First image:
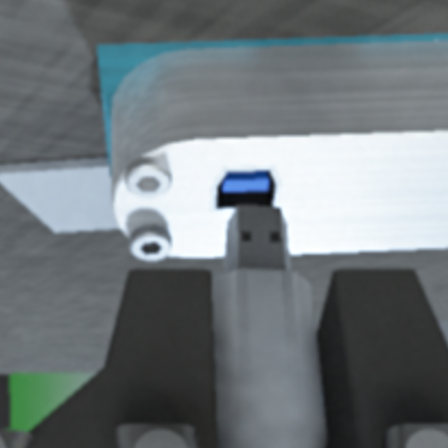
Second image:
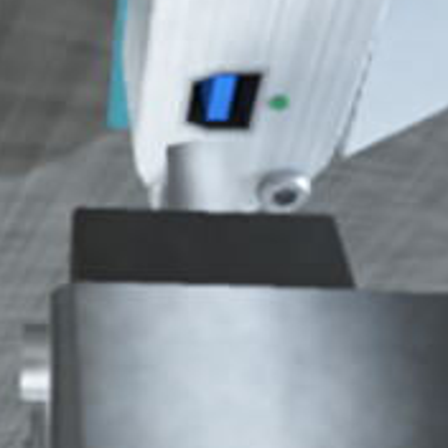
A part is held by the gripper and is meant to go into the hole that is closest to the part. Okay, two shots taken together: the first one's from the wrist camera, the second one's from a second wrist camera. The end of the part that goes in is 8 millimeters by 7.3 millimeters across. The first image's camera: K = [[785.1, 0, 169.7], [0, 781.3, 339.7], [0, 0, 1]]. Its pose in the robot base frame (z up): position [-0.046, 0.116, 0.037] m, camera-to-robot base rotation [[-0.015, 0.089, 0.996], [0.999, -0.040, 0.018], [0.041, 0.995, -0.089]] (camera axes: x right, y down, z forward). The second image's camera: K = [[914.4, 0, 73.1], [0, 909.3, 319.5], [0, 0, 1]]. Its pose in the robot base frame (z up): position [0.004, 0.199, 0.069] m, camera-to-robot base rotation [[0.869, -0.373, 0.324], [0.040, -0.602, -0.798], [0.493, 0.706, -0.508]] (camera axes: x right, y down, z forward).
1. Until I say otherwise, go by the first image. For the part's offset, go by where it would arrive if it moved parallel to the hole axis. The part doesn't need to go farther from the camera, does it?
Yes, it does.
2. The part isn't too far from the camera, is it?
No, it isn't.
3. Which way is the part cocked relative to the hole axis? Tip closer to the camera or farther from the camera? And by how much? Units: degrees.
6 degrees farther
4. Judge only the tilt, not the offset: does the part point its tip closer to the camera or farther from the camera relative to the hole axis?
farther
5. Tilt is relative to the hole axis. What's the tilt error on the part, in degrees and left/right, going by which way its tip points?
3° right
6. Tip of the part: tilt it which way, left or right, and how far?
3° to the left
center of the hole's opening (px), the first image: (246, 189)
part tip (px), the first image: (256, 225)
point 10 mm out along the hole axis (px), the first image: (253, 244)
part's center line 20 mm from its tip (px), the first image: (262, 347)
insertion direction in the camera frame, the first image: [-0.04, -0.85, 0.52]
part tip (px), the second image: (195, 163)
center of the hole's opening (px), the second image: (222, 102)
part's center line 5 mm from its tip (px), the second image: (197, 199)
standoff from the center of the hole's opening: 10 mm
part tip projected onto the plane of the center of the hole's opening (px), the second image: (184, 102)
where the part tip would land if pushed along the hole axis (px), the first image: (248, 167)
